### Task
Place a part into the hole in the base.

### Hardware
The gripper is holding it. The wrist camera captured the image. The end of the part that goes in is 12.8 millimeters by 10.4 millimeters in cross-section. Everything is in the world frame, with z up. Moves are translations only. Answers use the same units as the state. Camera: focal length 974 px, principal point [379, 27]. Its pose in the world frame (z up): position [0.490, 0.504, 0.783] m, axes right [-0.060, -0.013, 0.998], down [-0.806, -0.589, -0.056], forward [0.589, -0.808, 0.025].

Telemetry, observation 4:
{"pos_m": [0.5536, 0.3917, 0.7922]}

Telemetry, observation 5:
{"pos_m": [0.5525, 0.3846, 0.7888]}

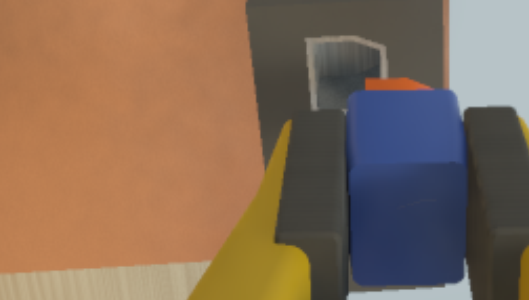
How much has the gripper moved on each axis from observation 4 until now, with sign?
[-0.0011, -0.0071, -0.0034]
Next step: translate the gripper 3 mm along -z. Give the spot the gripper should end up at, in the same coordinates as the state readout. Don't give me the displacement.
[0.5525, 0.3846, 0.7858]
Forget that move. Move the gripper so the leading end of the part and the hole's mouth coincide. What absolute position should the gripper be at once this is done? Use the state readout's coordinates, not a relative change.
[0.5635, 0.3798, 0.7810]
